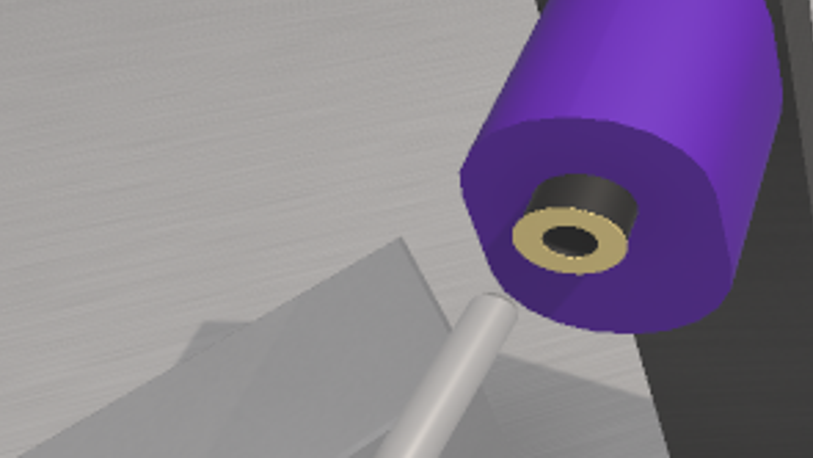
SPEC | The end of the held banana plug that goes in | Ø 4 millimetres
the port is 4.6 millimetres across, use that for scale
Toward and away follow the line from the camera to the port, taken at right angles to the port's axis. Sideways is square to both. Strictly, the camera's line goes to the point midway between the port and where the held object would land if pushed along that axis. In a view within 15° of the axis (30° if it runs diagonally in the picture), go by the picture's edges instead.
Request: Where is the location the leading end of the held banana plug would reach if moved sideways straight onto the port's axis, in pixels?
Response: (543, 307)
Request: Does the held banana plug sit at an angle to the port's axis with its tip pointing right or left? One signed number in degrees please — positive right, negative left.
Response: 7
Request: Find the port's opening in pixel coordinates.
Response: (570, 241)
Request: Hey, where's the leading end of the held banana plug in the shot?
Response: (498, 303)
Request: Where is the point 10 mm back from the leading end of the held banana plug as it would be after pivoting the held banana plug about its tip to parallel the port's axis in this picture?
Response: (440, 432)
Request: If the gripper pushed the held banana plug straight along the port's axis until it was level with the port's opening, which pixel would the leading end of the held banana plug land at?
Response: (527, 237)
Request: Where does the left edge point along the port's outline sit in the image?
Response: (542, 235)
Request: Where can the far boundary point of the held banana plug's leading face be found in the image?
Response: (494, 311)
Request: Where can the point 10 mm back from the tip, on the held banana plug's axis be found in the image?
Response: (422, 430)
